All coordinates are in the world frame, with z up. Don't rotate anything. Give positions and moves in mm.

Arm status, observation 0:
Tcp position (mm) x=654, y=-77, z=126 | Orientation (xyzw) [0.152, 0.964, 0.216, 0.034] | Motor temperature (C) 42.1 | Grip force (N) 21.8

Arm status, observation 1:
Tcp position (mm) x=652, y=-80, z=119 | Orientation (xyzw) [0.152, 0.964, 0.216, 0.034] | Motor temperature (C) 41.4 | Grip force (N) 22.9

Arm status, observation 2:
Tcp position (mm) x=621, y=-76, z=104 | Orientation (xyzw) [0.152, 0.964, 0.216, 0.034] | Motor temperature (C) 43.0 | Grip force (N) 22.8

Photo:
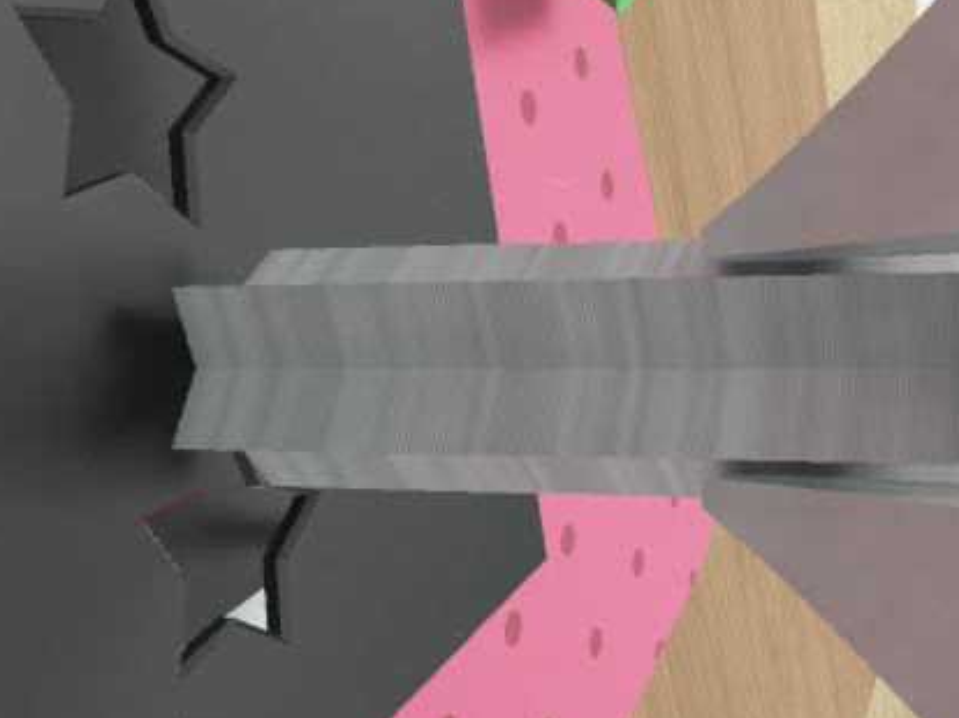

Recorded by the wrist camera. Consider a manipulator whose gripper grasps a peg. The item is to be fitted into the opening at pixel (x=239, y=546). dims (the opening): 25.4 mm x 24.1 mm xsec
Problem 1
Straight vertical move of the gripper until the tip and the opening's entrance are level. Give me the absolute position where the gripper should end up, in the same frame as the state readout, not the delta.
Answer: x=621, y=-76, z=100
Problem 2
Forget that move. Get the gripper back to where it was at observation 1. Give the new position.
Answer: x=652, y=-80, z=119
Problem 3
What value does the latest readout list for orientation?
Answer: [0.152, 0.964, 0.216, 0.034]
